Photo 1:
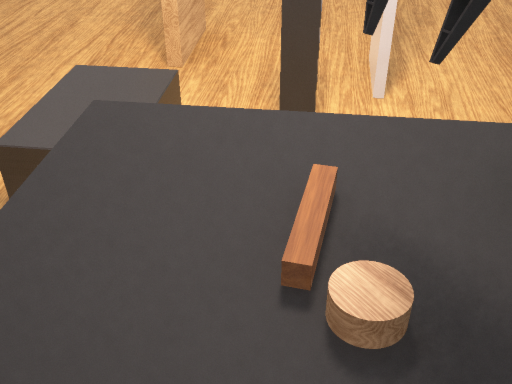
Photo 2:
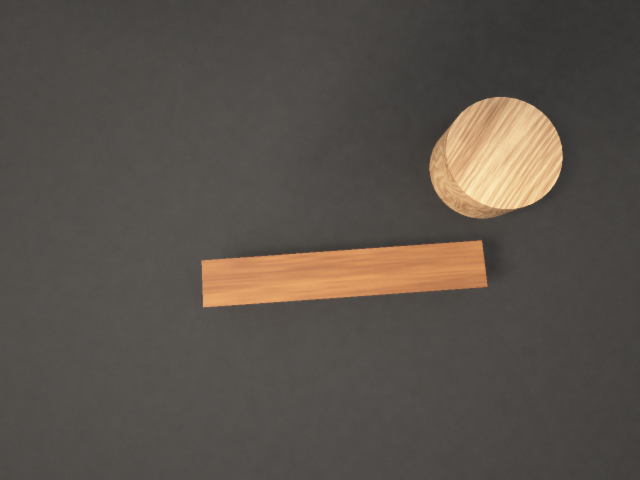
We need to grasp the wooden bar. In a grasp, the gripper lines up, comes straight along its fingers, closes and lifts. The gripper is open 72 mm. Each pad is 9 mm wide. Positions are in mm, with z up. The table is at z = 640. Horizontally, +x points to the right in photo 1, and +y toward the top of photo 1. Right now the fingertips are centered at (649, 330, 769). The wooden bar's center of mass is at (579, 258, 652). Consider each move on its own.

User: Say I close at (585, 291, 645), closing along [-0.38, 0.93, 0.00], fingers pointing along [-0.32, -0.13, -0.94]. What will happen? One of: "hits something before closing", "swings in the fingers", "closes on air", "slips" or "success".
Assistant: success

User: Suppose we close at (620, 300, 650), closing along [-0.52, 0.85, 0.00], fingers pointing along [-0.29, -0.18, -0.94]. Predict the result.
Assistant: A finger catches its edge, and pushes it aside.

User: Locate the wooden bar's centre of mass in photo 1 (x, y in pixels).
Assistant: (312, 220)
